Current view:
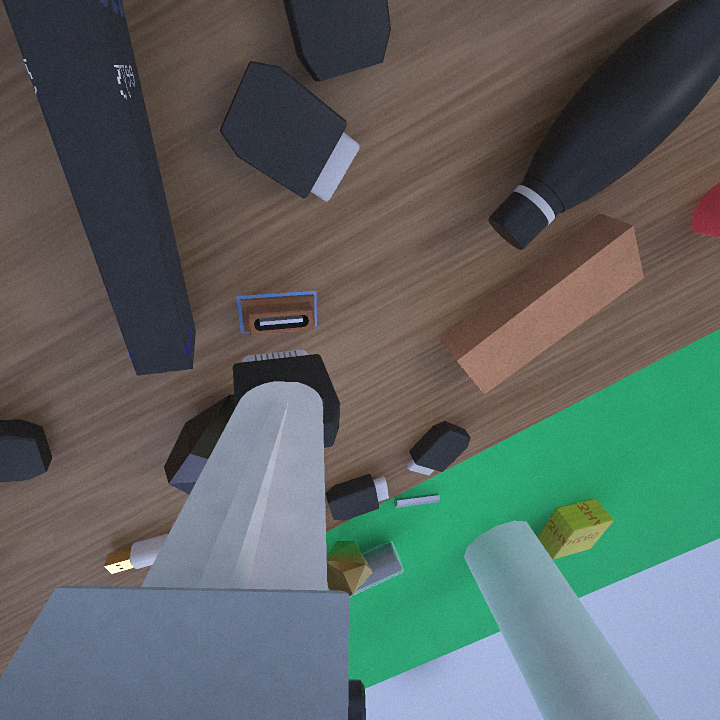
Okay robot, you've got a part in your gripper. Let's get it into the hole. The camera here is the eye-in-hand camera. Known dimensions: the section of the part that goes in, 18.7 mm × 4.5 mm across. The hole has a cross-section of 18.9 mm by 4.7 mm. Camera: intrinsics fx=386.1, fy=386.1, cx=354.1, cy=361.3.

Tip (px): (275, 358)
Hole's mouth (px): (282, 322)
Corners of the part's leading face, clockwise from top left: (241, 355), (307, 348), (307, 361), (243, 368)
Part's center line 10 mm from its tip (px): (280, 378)
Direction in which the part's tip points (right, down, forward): [-0.29, -0.54, 0.79]
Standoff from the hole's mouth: 25 mm
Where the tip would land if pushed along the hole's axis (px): (267, 324)
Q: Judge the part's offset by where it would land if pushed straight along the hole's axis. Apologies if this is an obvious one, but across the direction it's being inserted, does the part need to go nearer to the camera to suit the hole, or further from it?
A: further
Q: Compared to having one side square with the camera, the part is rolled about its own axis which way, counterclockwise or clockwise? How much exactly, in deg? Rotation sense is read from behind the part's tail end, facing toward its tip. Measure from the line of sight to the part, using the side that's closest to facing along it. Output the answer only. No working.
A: 7.3° clockwise
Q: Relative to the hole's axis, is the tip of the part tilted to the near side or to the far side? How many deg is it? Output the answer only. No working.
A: 4.0° to the near side
